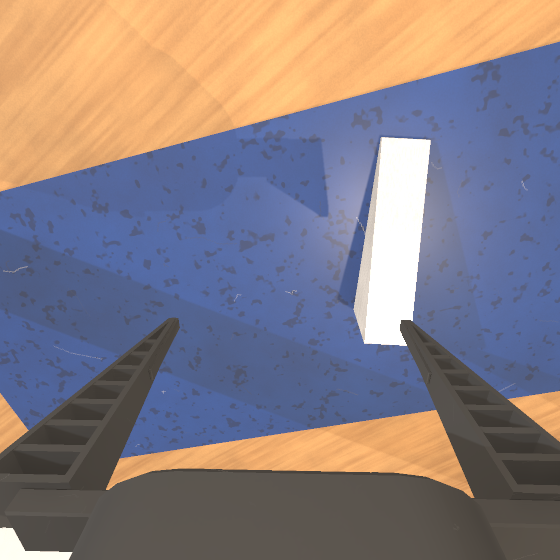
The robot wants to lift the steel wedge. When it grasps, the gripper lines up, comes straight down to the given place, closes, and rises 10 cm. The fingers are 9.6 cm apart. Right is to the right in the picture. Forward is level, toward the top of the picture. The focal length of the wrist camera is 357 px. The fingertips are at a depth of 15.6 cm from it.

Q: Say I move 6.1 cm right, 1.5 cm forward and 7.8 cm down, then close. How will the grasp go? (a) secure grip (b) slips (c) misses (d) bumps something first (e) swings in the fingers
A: a

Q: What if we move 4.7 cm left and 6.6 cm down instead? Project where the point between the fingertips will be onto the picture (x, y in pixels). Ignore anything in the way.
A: (210, 263)

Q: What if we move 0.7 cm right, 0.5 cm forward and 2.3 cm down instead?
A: (304, 289)

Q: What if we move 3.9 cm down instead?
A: (289, 284)

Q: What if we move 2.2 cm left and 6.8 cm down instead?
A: (252, 262)

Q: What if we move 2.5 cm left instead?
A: (230, 322)

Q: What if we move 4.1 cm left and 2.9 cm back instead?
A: (201, 375)

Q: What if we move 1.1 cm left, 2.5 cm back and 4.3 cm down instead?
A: (269, 319)

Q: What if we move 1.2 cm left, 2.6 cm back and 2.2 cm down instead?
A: (265, 343)
